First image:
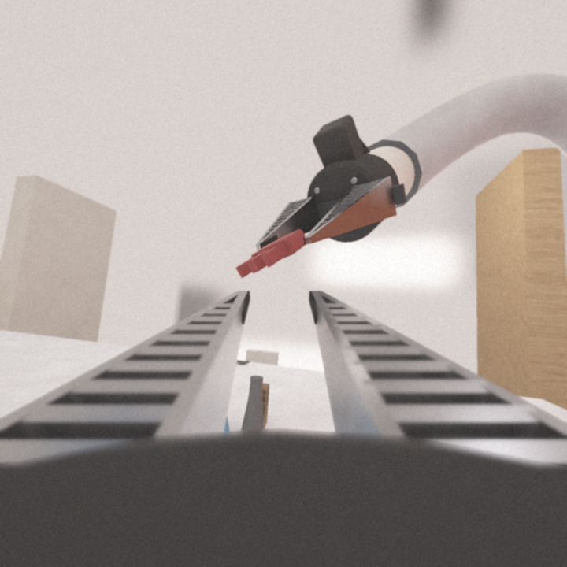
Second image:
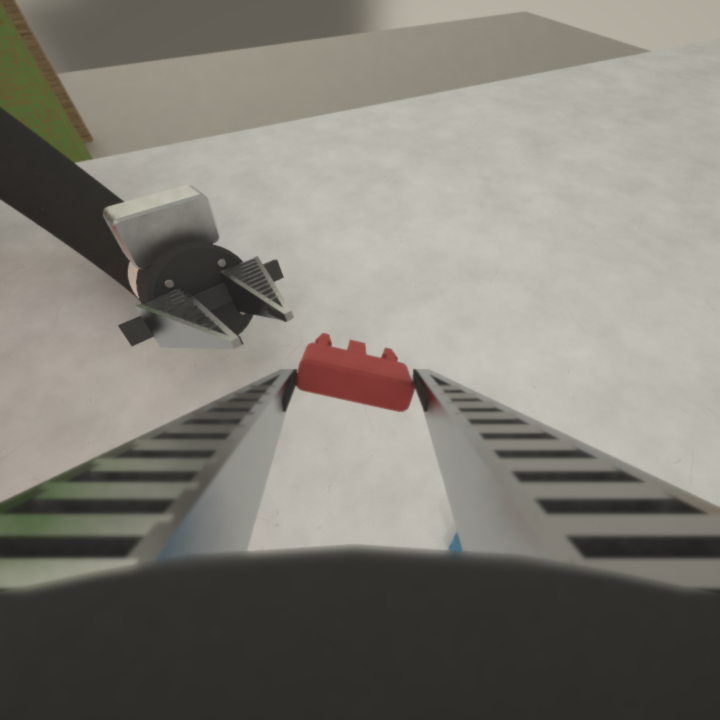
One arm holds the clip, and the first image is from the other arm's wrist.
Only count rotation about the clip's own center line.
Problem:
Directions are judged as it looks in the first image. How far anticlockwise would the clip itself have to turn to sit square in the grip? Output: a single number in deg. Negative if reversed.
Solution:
-14
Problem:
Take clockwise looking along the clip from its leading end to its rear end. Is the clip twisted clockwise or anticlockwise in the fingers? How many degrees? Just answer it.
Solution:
Anticlockwise, 14°
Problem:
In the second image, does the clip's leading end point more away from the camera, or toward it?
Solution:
Away
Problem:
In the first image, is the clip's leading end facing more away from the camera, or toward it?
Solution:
Toward
